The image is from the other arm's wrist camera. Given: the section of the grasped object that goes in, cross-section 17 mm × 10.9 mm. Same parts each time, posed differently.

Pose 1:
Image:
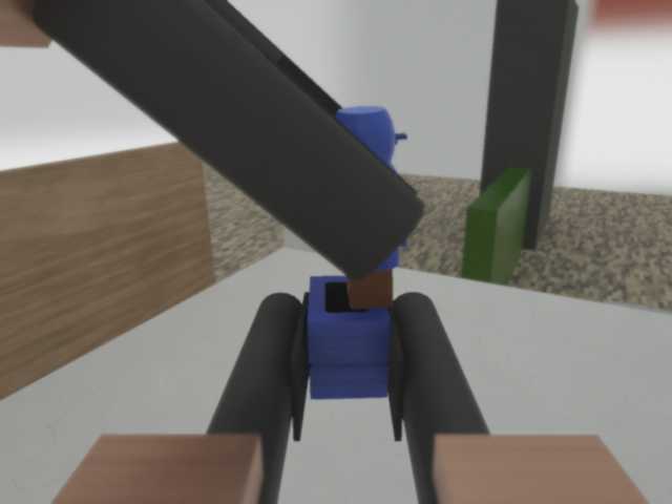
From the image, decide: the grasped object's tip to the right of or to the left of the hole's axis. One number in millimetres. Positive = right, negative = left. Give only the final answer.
+5.9
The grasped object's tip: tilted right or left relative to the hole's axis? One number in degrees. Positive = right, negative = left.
+3
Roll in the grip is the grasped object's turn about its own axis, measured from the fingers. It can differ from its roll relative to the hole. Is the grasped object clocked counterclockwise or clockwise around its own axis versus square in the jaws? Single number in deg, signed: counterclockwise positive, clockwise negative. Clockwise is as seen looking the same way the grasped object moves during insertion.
0
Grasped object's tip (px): (368, 293)
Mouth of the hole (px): (346, 296)

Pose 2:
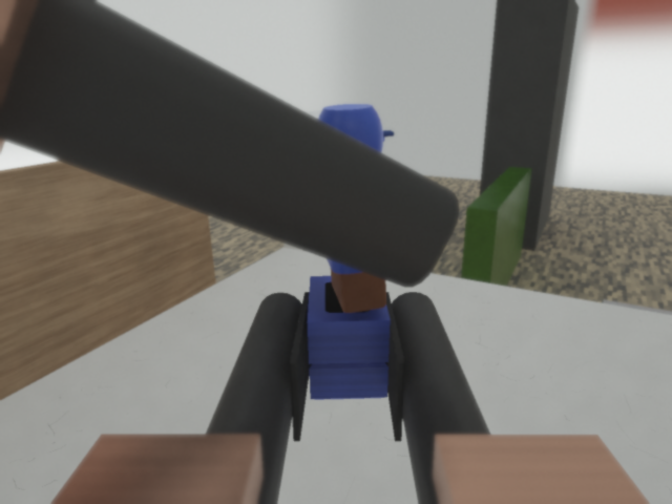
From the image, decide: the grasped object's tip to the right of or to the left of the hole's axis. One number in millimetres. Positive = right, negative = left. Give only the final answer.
+3.0
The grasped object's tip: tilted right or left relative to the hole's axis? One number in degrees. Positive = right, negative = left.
+3
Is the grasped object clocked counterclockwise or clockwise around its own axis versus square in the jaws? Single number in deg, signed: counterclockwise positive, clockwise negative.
-12
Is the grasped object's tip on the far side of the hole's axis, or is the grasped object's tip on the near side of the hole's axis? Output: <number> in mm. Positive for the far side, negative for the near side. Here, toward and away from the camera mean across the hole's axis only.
-3.2
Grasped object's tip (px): (357, 295)
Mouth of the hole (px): (346, 296)

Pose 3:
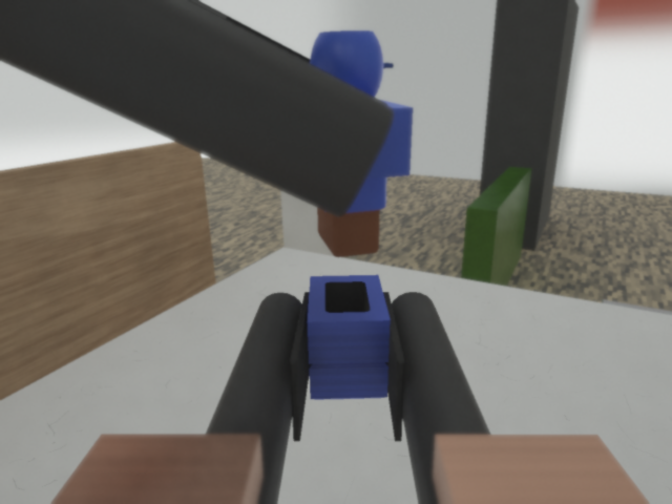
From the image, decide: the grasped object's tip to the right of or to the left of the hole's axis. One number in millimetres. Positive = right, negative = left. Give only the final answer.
+0.2
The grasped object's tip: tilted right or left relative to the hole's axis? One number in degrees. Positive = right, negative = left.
0
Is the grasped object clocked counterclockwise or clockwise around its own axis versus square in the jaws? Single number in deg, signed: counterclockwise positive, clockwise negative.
+14
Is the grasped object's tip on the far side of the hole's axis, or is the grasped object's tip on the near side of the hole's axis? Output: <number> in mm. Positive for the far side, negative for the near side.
-4.0
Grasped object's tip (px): (347, 242)
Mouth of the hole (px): (346, 296)

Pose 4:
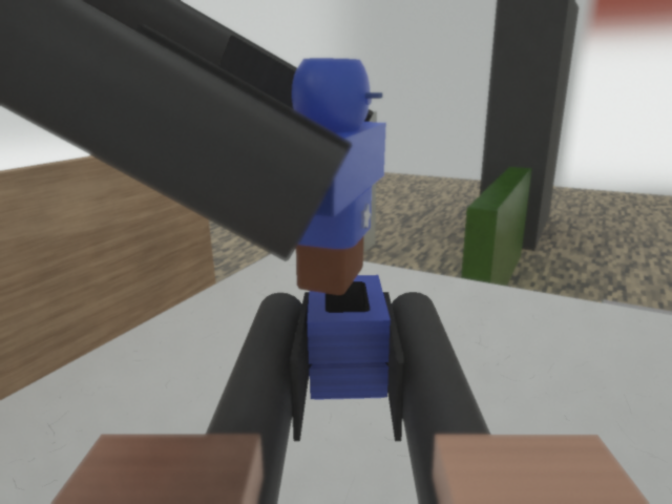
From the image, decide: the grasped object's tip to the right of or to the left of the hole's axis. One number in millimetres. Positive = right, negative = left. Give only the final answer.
-3.6
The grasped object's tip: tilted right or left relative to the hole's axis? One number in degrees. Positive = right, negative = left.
-1
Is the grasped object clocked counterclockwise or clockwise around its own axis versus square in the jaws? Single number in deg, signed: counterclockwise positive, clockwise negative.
-10
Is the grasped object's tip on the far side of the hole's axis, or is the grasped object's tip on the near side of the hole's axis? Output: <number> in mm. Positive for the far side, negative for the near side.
-13.0
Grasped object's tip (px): (331, 278)
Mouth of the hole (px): (346, 296)

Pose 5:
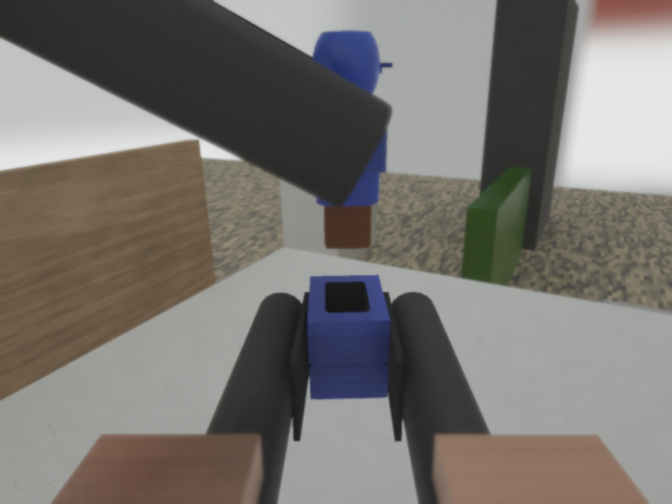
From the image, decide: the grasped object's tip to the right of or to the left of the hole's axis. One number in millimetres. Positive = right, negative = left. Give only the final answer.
0.0
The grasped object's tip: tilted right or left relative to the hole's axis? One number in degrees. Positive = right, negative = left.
0
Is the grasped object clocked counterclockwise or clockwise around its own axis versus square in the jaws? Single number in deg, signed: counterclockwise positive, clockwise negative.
0
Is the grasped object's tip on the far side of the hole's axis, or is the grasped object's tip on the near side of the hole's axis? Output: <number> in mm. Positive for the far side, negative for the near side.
0.0
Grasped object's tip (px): (346, 236)
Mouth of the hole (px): (346, 296)

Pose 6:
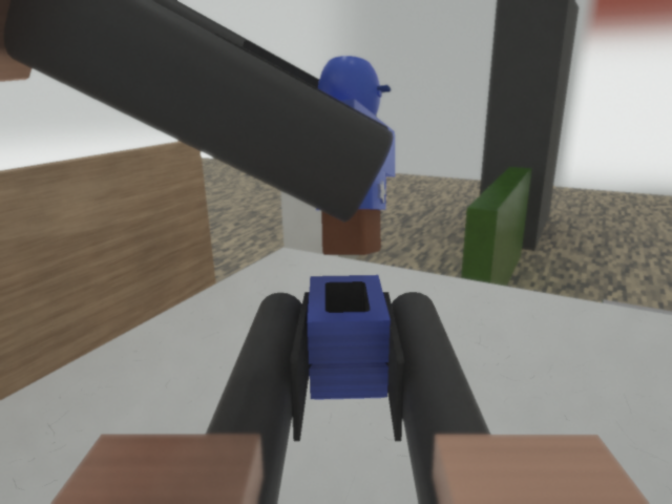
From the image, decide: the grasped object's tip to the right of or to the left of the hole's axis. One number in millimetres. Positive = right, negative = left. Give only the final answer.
+1.7
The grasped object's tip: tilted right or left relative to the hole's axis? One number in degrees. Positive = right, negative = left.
+1
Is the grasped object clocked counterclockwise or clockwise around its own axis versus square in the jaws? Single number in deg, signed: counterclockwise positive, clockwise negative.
-20
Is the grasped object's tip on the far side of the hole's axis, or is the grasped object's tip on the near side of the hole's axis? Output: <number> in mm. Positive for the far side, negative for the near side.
+0.1
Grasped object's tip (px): (352, 253)
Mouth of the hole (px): (346, 296)

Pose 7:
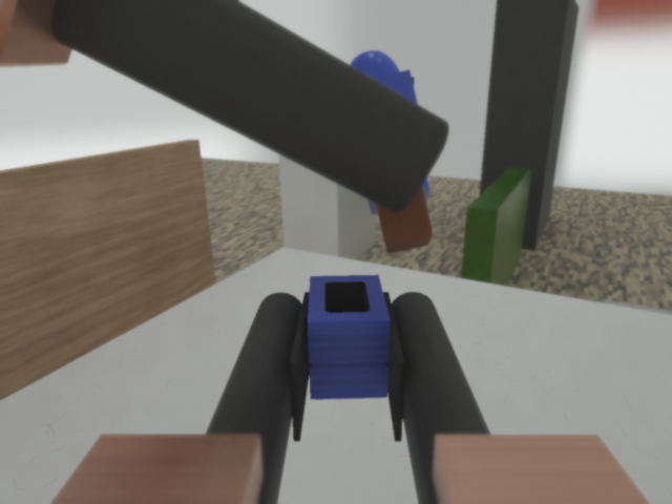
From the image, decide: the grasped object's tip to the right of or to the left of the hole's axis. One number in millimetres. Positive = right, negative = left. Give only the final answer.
+15.1
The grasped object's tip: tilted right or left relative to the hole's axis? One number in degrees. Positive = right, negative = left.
+13
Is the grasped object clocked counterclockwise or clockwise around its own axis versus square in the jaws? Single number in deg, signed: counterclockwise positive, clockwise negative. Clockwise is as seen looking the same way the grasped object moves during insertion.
-6
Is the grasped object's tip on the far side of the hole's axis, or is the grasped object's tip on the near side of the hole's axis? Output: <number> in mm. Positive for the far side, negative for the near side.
-5.0
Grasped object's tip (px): (408, 245)
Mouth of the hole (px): (346, 296)

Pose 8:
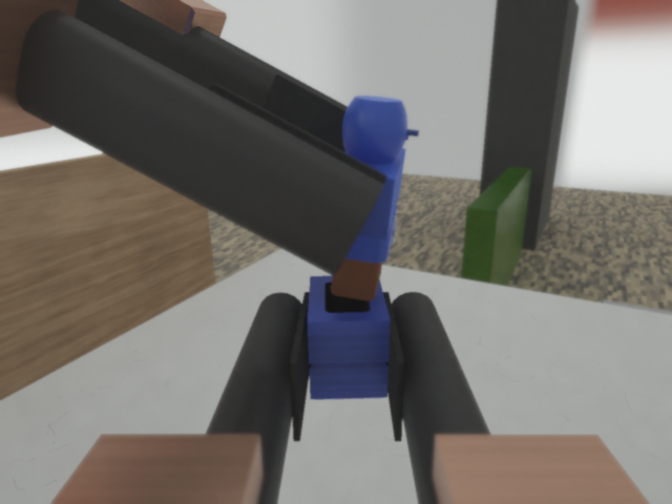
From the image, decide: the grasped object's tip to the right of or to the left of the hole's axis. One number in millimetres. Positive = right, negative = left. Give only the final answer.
+2.7
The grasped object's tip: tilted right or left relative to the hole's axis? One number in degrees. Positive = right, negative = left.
-6
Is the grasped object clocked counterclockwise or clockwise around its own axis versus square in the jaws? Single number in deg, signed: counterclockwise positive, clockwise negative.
0
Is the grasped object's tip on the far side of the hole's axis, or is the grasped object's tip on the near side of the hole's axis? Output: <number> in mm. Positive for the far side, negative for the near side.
+0.2
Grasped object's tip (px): (356, 284)
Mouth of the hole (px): (346, 296)
